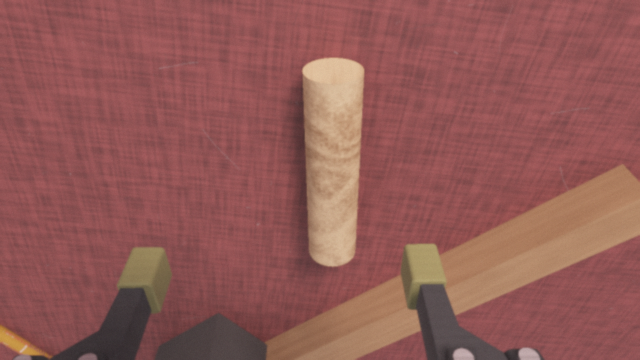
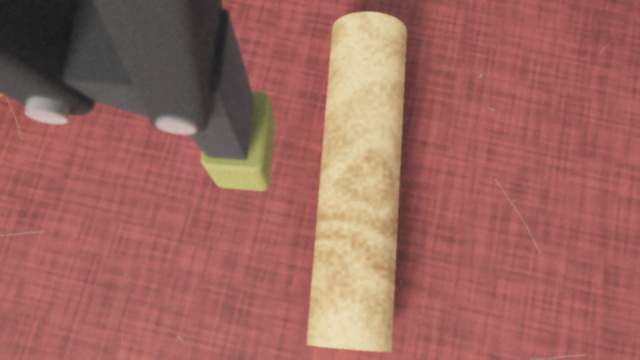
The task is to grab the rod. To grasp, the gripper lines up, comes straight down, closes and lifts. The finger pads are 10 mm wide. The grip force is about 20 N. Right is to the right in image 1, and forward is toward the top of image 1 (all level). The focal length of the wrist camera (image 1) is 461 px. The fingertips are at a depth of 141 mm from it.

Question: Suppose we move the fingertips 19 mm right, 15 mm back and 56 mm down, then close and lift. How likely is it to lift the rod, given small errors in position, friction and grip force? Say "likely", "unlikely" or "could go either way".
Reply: could go either way

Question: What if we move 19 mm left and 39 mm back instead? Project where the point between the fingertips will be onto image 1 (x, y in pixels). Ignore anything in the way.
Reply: (236, 335)

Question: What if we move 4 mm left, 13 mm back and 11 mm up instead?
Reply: (271, 317)

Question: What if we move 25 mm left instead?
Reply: (203, 260)

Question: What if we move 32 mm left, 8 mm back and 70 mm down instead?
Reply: (219, 154)

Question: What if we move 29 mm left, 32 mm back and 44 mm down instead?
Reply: (224, 234)

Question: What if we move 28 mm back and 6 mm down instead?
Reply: (291, 303)
